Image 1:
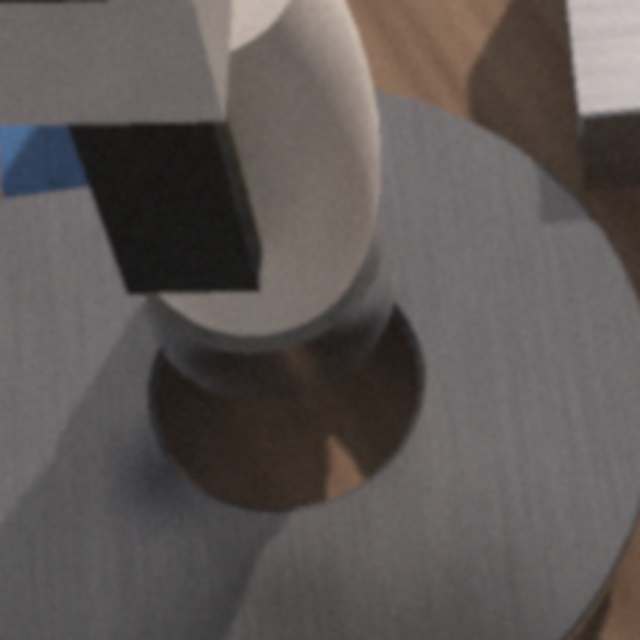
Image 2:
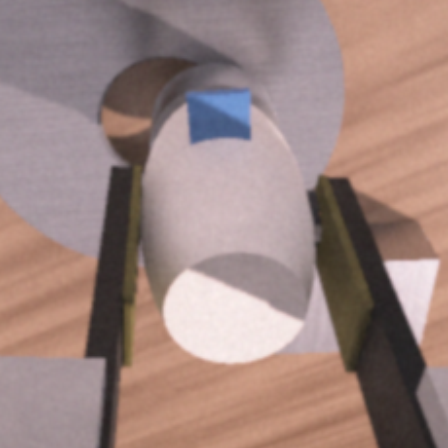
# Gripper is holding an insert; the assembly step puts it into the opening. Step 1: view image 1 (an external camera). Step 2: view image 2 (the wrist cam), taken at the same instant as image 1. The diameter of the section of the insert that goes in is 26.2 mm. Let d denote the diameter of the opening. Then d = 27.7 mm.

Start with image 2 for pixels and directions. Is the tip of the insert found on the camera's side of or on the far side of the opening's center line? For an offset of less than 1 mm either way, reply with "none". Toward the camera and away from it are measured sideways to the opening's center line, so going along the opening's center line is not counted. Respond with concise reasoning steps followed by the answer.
Image 2: tip at [213, 121], opening at [166, 122]
Image 1: tip at [273, 296], opening at [286, 385]
Let g be the gap along the axis, d the offset away from image 2's camera, and s the offset to the right in image 2
s ≈ 10.0 mm
In image 2 it looks -0.6 mm out along the axis: 0.43 g + 0.9 d - 0.07 s = -0.6
In image 1 it looks 9.5 mm out along the axis: 0.46 g - 0.15 d + 0.88 s = 9.5
Solving: g = 1.3 mm, d = -0.5 mm
Final answer: none
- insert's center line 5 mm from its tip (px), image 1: [267, 273]
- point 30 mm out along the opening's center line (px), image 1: [249, 246]
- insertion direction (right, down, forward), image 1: [0.00, 0.51, 0.86]
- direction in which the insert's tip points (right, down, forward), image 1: [0.00, 0.51, 0.86]
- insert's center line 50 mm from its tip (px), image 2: [230, 260]
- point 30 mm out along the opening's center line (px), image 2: [165, 195]
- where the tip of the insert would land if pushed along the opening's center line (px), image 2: [213, 118]
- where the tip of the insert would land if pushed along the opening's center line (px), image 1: [275, 302]
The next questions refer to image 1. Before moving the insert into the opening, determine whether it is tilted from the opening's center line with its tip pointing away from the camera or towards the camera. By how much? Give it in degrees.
0°
